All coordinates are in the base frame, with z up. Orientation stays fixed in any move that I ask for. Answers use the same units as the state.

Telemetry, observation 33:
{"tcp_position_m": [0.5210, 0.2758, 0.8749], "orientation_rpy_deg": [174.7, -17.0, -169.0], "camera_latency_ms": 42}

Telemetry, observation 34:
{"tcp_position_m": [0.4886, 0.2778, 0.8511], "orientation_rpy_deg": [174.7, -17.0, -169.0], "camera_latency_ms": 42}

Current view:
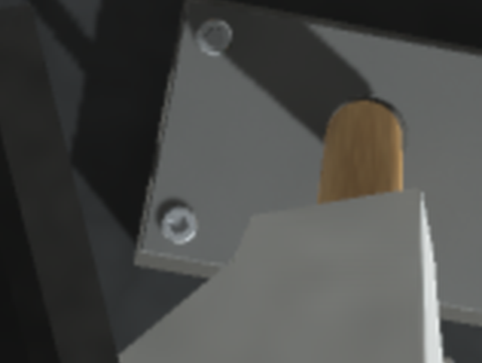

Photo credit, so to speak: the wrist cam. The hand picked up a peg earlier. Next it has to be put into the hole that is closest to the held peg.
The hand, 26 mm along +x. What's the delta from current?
[0.0260, 0.0000, 0.0000]

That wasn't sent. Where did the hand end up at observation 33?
[0.5210, 0.2758, 0.8749]

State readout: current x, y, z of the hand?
[0.4886, 0.2778, 0.8511]
